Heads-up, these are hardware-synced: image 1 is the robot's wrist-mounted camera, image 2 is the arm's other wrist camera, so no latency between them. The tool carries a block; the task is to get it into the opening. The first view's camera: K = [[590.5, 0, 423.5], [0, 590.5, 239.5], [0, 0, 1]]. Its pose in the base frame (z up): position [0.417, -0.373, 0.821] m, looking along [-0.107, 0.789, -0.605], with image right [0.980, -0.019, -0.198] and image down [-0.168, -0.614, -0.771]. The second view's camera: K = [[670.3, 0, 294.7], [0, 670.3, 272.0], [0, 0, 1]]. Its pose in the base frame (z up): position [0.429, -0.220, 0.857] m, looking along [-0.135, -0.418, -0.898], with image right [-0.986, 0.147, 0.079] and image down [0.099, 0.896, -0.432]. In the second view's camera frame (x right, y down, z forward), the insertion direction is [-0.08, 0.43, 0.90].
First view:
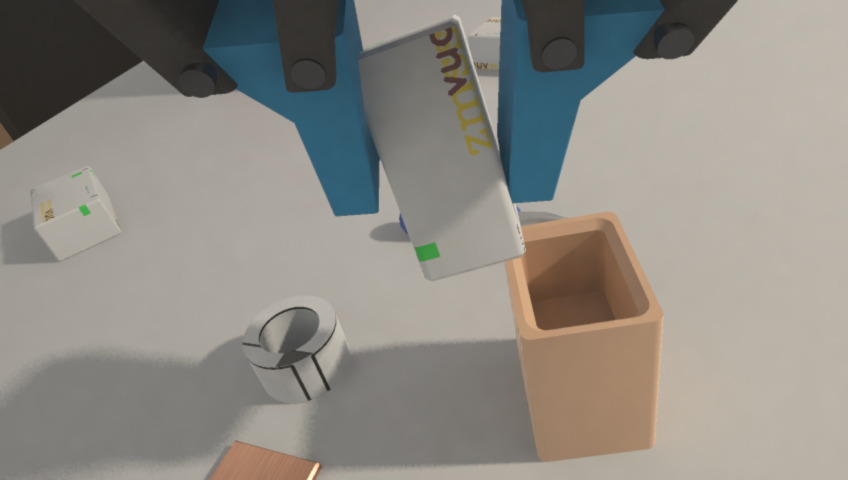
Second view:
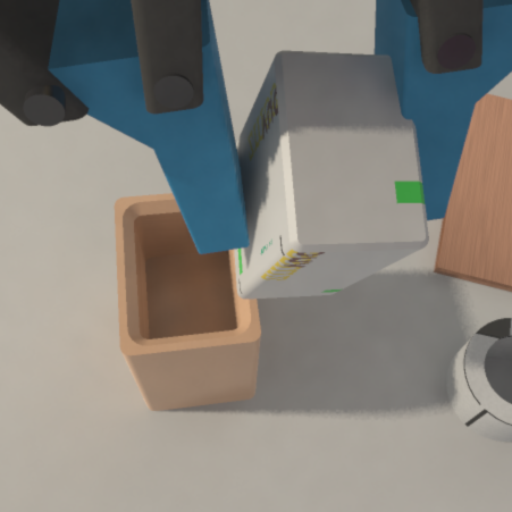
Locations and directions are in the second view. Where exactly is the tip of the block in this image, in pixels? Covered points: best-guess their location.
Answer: (281,226)
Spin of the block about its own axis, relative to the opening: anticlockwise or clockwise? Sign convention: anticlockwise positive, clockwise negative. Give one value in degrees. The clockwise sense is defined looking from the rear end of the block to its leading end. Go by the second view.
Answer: -1
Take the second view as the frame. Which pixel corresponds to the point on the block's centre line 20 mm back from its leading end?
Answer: (309,195)
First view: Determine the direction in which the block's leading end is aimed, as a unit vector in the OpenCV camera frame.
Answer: [0.32, 0.88, 0.35]
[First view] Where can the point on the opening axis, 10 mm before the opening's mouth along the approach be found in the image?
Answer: (570,231)
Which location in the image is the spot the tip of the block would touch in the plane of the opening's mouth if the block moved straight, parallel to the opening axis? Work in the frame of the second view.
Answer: (278,255)
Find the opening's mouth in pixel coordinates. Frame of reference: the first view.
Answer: (572,269)
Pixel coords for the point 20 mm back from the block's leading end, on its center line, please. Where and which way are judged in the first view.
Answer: (443,148)
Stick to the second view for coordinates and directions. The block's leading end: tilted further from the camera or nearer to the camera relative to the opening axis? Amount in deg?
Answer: 15 deg further
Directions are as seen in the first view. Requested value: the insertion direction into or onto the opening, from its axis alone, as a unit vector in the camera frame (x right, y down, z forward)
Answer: [0.20, 0.77, 0.60]
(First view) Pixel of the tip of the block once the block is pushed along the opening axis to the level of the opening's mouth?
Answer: (483,285)
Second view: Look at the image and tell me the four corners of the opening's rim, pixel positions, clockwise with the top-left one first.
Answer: (132,211), (226,202), (241,325), (138,336)
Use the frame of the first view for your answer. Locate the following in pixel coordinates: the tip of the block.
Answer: (475,241)
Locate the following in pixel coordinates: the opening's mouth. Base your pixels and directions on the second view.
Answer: (185,266)
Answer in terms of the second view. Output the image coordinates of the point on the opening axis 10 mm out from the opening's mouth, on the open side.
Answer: (181,242)
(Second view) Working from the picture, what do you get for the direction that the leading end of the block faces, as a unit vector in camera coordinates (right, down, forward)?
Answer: [-0.25, 0.18, 0.95]
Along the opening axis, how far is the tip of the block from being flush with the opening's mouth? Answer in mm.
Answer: 11.9 mm
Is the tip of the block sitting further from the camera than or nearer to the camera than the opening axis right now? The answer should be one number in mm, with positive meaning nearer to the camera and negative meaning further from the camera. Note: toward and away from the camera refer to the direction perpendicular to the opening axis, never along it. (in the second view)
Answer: -2.3
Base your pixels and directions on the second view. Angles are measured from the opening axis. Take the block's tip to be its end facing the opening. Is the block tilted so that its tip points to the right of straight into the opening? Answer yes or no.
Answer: no
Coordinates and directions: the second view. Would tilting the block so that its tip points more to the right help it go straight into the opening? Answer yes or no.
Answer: yes
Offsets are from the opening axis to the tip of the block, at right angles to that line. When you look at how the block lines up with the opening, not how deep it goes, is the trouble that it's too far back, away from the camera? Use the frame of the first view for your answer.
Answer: No
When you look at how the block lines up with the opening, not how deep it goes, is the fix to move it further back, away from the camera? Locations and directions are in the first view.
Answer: Yes
